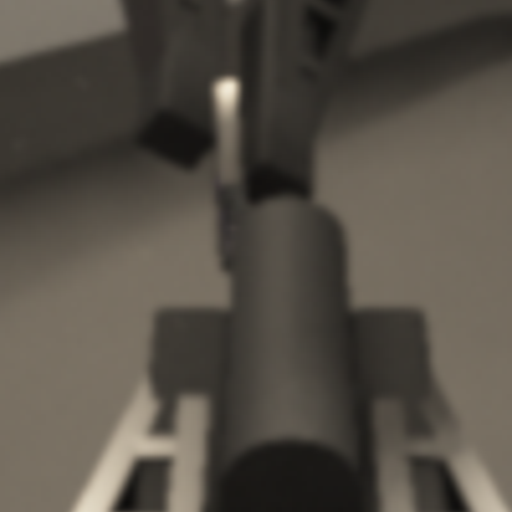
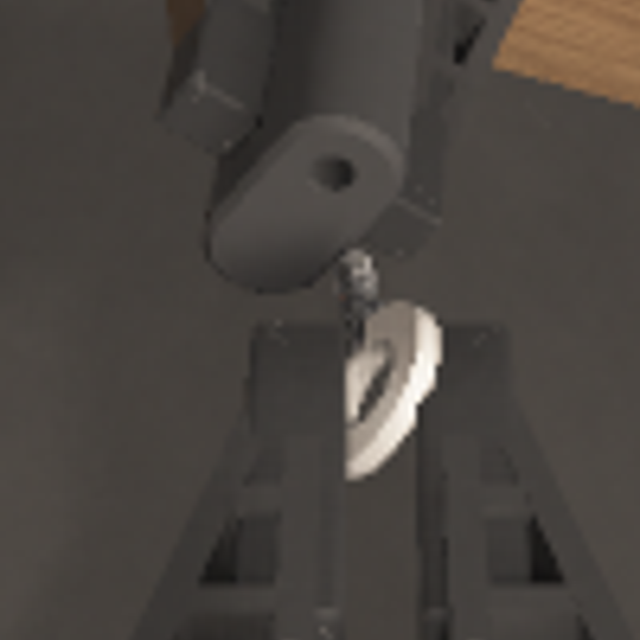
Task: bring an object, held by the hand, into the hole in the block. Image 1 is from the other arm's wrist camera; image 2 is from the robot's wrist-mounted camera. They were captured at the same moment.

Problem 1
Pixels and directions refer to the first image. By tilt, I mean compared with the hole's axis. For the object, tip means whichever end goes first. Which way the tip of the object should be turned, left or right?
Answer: It should be turned to the left.

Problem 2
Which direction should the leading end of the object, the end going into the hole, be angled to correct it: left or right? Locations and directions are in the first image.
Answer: left

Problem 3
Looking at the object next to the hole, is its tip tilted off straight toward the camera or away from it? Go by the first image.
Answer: Its tip is tilted off away from the camera.

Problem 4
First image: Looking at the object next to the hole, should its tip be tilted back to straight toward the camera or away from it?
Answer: Its tip should be tilted back toward the camera.

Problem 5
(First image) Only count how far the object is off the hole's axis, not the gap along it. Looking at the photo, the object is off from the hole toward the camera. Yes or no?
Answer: No
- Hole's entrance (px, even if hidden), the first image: x=293, y=240
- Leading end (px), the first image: x=235, y=265
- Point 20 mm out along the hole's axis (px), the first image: x=292, y=155
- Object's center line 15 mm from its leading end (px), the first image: x=230, y=179
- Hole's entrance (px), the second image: x=332, y=174
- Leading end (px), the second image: x=353, y=268
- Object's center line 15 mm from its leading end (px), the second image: x=368, y=353
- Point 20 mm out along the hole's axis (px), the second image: x=312, y=310
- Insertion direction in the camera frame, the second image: [0.07, -0.63, 0.77]
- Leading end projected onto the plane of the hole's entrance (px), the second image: x=356, y=244
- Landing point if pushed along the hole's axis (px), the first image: x=234, y=282

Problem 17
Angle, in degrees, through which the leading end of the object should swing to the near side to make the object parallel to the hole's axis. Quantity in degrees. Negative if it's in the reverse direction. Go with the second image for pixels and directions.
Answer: 10.1

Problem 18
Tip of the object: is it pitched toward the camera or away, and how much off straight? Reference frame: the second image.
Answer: Away, 10.1°

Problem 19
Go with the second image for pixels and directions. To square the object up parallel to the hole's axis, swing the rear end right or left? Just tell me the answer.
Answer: Left

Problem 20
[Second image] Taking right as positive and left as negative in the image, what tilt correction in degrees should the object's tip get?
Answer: 9.3°

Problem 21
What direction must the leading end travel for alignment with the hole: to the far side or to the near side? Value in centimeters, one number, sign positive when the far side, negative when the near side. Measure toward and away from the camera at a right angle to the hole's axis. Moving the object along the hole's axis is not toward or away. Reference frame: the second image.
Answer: -0.9

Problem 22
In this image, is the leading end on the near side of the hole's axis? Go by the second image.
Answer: No
